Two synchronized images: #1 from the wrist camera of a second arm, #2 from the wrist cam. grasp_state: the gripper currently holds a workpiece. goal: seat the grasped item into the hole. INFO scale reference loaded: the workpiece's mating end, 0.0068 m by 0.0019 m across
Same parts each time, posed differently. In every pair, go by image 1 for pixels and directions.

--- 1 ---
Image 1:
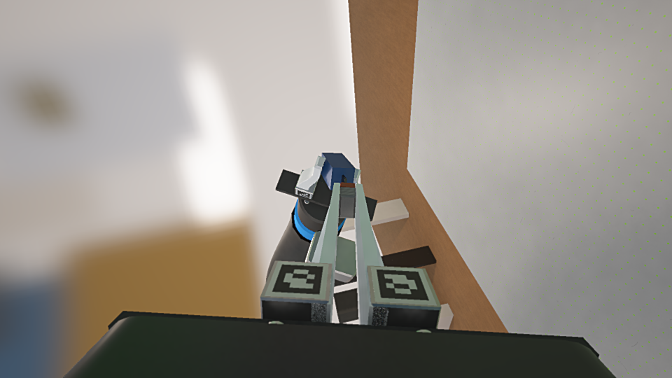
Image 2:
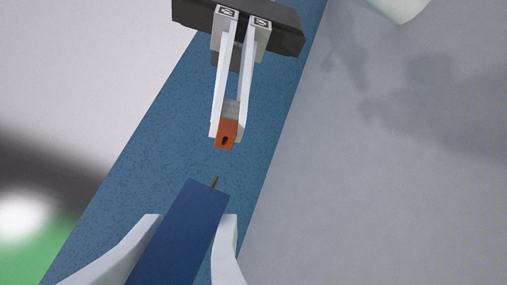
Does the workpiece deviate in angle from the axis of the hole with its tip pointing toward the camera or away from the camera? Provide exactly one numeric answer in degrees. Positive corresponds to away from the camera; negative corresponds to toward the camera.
+5.5

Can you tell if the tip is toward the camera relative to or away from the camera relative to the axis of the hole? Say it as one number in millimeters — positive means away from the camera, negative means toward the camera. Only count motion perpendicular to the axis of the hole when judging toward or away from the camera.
0.0

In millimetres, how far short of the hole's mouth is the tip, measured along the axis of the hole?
20.7 mm

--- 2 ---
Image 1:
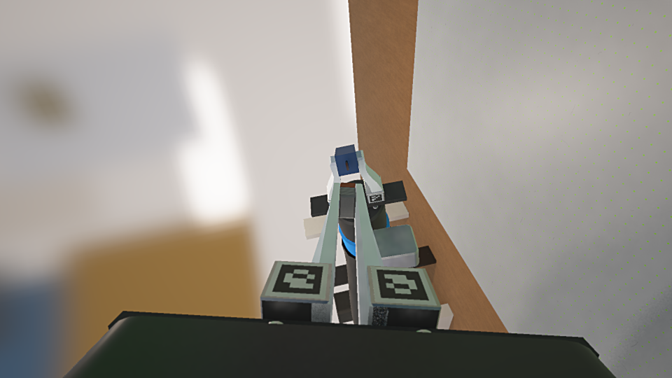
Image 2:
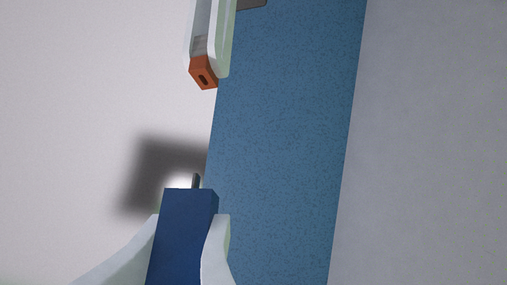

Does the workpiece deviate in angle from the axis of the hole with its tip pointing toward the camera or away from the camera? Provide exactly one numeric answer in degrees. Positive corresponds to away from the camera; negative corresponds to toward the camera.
-1.0

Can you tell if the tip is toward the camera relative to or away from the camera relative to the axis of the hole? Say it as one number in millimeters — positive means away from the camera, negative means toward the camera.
-5.3

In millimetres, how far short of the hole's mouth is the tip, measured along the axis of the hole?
45.6 mm

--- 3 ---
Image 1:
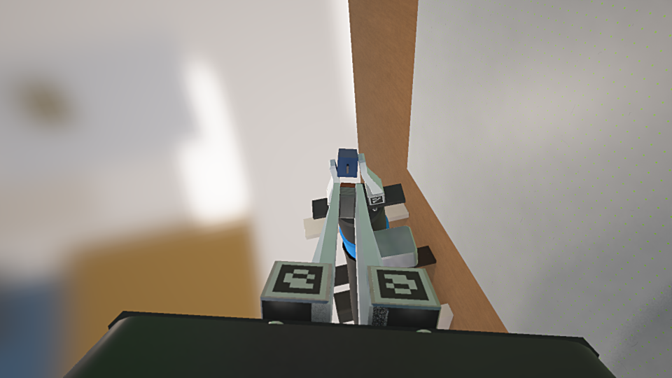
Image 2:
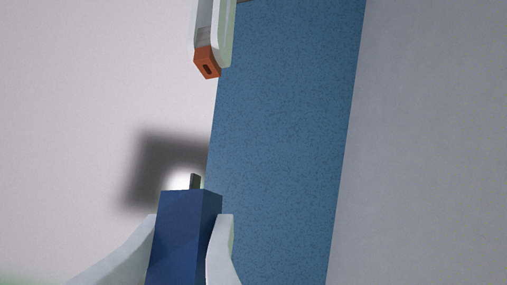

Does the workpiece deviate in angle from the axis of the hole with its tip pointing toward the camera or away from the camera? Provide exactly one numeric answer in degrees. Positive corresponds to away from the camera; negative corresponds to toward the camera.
0.0

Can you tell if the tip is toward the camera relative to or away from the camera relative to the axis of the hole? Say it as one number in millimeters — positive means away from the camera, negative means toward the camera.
+0.1

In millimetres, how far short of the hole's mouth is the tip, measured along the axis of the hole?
55.4 mm

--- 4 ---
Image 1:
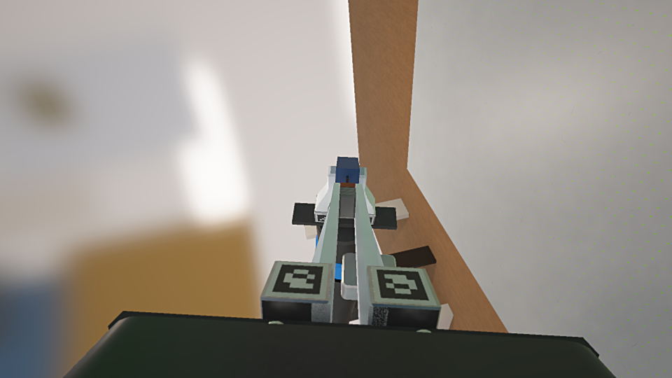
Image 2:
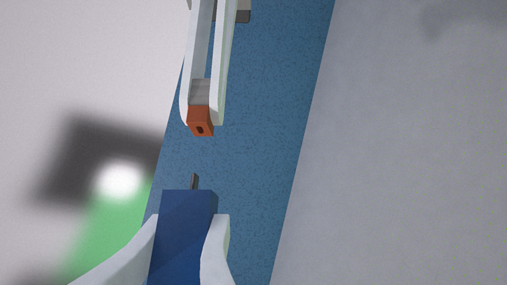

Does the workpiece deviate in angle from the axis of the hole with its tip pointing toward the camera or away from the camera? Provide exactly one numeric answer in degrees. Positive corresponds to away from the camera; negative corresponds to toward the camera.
0.0

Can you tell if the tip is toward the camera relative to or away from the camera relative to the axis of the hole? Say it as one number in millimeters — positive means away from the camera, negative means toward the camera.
0.0

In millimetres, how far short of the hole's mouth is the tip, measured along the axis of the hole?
20.5 mm
